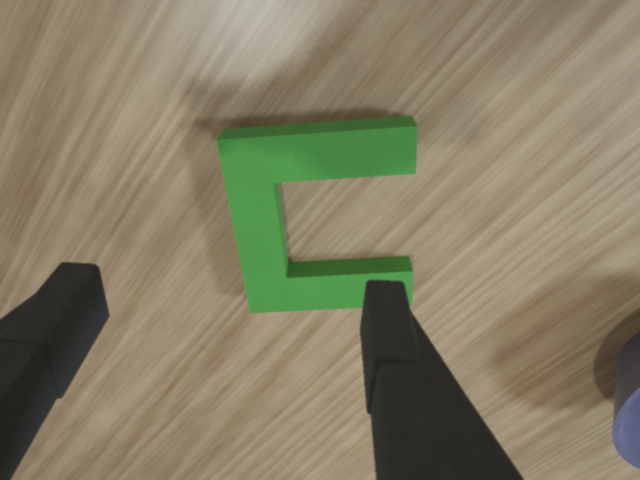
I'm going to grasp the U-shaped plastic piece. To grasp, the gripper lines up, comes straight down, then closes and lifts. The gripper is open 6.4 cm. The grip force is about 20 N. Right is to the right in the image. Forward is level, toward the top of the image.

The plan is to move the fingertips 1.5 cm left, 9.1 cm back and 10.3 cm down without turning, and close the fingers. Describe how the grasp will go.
A finger catches its edge, and pushes it aside.
